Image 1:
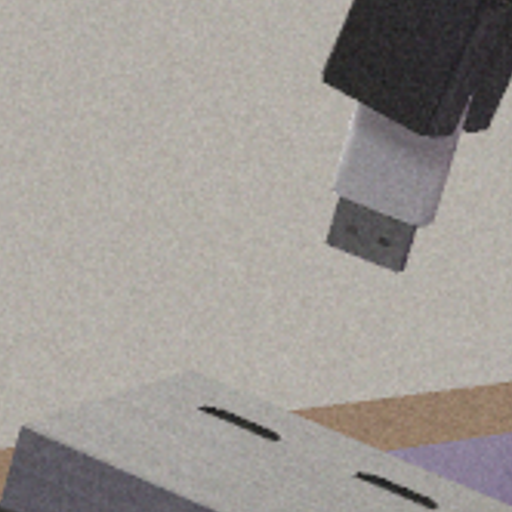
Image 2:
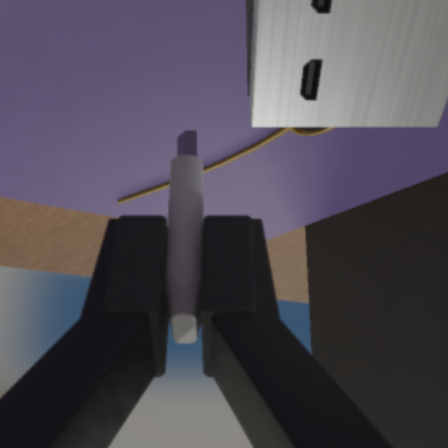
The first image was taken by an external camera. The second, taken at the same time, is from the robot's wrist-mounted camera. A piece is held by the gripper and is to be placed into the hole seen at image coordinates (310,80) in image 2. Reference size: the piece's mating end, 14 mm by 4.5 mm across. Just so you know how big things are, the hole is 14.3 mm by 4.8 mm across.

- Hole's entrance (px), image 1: [241, 422]
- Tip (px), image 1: [366, 257]
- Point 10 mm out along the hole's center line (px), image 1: [259, 365]
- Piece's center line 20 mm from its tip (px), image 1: [399, 146]
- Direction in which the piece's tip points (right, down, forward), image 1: [-0.31, 0.92, 0.26]
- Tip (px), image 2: [188, 150]
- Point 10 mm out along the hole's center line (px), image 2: [314, 107]
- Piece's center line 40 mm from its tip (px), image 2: [185, 304]
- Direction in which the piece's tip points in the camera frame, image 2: [-0.02, -0.75, 0.66]
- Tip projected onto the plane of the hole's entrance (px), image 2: [191, 78]
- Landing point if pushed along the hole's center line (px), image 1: [324, 393]
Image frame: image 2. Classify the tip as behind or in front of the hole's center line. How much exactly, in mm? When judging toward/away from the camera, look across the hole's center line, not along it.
In front, 2.9 mm
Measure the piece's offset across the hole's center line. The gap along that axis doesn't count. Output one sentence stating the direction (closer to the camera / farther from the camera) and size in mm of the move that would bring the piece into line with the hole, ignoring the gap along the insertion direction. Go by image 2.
Move it 2.9 mm farther from the camera.
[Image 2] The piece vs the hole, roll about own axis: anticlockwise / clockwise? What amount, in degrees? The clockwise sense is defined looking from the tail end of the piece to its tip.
0.0°
